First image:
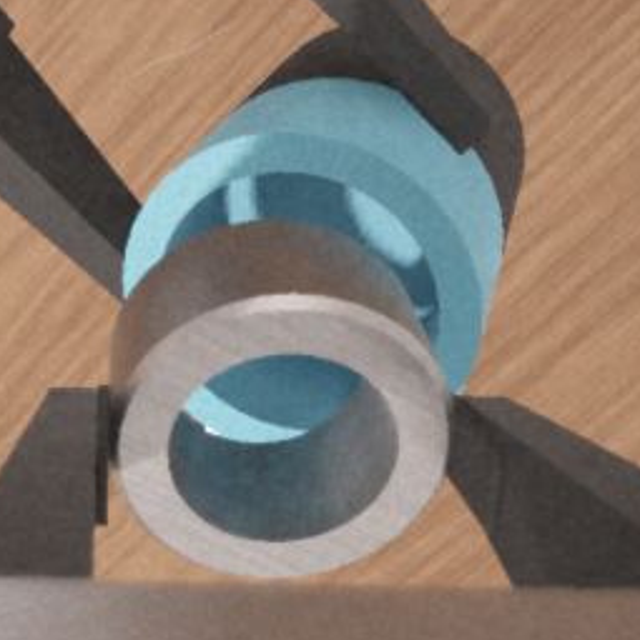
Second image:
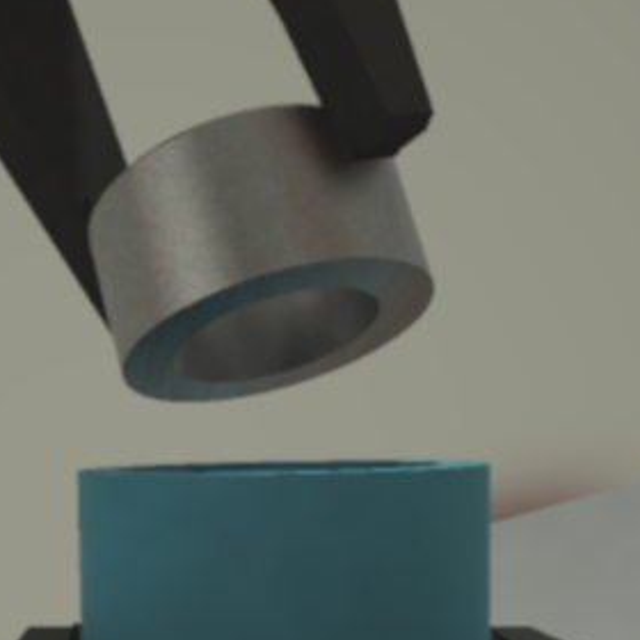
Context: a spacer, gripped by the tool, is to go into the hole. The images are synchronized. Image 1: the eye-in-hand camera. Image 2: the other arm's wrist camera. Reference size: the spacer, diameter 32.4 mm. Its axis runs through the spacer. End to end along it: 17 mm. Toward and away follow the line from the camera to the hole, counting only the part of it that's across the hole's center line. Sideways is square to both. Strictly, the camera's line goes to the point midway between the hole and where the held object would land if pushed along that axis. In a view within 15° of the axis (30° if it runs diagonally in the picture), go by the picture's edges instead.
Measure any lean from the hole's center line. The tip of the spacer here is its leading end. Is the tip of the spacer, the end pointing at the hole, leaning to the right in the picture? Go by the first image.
No

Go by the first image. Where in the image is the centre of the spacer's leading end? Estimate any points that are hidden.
(263, 358)

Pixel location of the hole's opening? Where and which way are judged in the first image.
(293, 307)

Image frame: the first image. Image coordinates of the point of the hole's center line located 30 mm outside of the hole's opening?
(215, 441)

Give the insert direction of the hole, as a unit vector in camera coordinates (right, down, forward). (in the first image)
[0.37, -0.41, 0.83]

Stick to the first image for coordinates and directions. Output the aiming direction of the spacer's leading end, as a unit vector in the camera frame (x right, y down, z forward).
[0.01, -0.47, 0.88]

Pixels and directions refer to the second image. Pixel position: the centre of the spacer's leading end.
(276, 338)

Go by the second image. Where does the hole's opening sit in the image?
(277, 466)

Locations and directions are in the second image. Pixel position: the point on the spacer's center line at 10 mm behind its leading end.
(251, 251)

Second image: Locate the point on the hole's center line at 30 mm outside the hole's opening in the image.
(274, 168)

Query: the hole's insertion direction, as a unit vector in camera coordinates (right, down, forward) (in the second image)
[0.02, 1.00, 0.08]

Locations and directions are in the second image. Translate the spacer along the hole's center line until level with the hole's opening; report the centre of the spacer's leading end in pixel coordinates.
(277, 466)

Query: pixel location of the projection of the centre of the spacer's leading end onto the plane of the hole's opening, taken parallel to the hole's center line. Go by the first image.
(293, 307)
